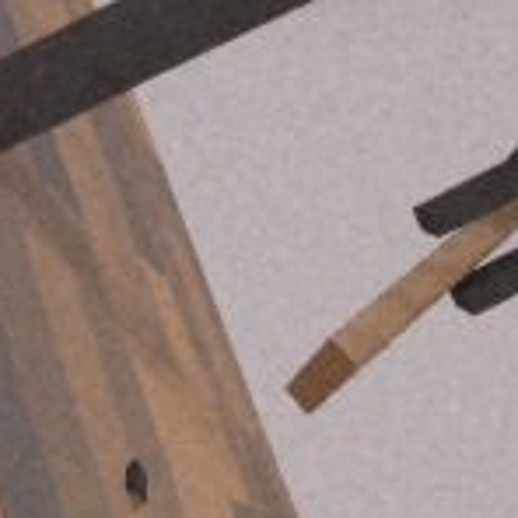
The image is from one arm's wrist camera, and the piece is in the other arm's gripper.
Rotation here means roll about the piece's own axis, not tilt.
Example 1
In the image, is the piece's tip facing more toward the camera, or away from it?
Toward
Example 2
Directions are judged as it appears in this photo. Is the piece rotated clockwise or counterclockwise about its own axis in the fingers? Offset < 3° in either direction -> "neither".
Counterclockwise
